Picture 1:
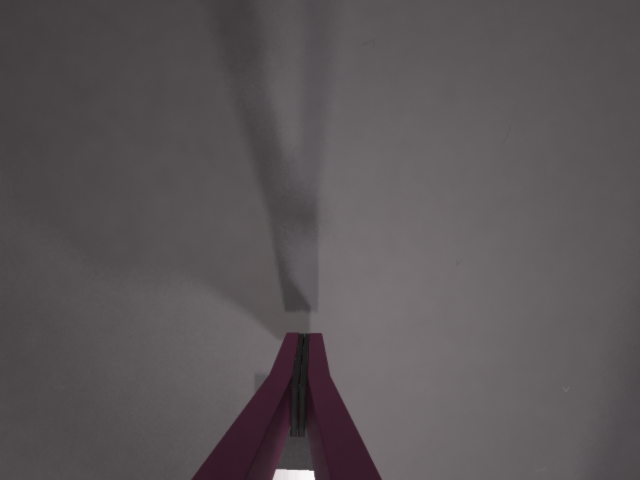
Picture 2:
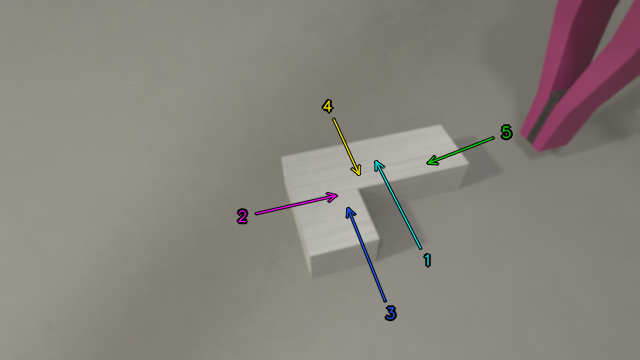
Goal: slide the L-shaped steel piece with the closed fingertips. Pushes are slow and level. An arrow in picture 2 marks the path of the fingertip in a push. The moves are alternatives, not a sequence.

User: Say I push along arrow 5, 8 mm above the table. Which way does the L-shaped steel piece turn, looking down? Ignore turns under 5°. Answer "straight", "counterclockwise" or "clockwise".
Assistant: straight

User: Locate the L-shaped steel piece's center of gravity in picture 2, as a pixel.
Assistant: (364, 186)

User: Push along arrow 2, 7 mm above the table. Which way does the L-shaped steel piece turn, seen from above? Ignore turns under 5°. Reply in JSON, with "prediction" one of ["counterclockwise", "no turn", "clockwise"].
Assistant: {"prediction": "no turn"}

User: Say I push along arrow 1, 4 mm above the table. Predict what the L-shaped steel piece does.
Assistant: It slides, and turns counterclockwise by about 35° (seen from above).
